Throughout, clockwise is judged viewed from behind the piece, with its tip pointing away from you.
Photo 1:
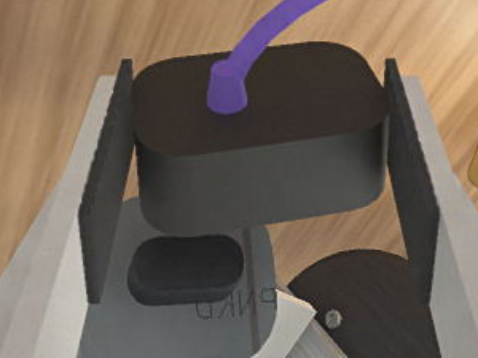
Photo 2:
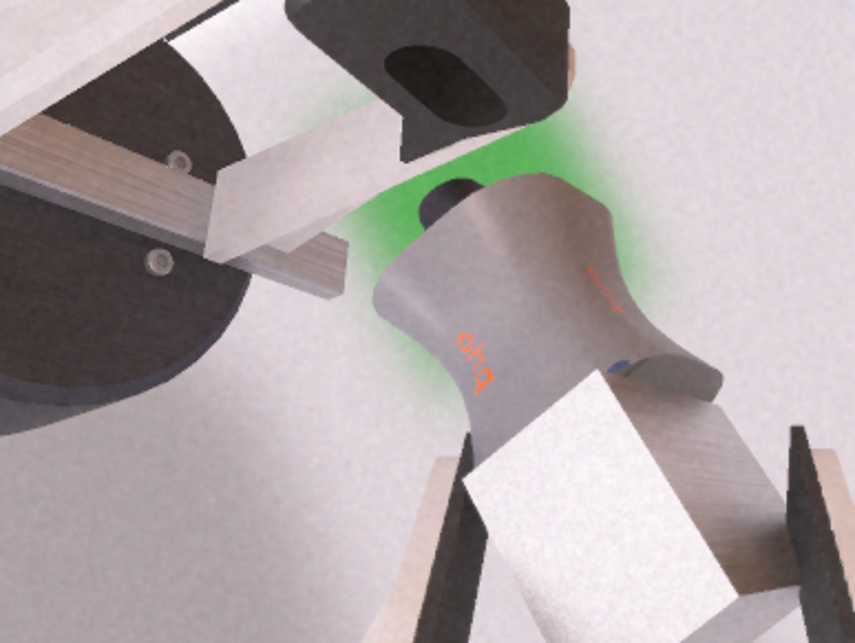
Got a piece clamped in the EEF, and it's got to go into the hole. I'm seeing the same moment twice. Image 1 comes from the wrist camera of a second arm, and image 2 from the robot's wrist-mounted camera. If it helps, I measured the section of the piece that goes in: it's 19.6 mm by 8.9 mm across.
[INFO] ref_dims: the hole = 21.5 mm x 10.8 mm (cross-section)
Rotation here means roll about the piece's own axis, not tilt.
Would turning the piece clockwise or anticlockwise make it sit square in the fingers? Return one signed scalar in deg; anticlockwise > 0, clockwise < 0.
-28
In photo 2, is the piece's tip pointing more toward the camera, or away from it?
Away
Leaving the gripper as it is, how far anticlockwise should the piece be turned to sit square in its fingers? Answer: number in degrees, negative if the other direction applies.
-28
